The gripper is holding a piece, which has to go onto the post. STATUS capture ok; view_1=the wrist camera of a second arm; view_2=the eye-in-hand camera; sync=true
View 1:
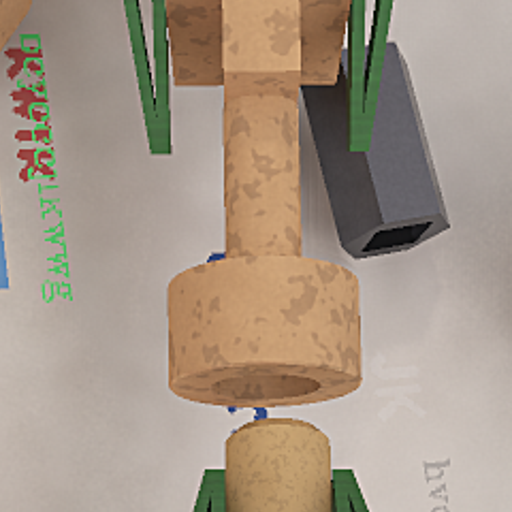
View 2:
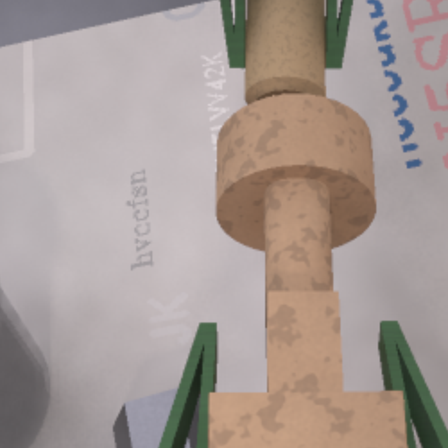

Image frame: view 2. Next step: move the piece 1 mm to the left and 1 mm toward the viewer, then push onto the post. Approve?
Not yet. Swing the piece's back end 10° away from the viewer, pivoting on its leading end. Then make that move, and push it straight on.
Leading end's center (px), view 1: [265, 387]
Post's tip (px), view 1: [277, 432]
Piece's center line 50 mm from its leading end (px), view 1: [257, 26]
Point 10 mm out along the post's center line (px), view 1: [276, 360]
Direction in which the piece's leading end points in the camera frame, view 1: [0.02, 0.99, -0.14]
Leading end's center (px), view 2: [294, 144]
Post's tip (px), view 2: [285, 106]
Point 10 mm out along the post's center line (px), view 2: [284, 162]
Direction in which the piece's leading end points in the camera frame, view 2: [-0.01, -0.90, 0.43]
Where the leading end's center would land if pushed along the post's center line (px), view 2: [294, 108]
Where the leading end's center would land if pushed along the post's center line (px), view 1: [265, 434]
